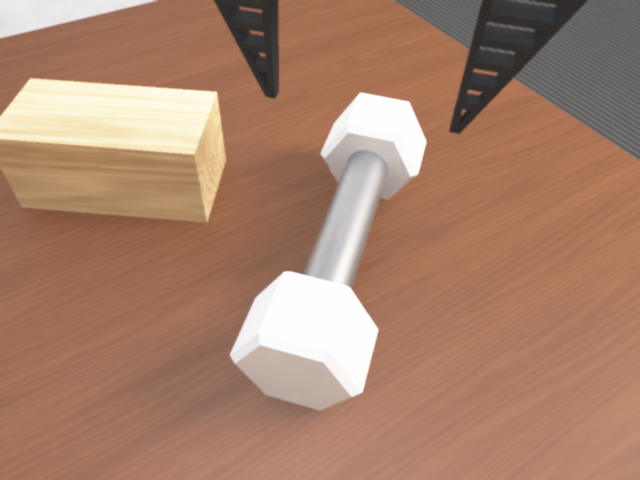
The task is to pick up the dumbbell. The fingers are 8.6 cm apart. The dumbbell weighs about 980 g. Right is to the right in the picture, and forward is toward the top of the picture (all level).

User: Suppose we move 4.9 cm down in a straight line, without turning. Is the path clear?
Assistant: Yes
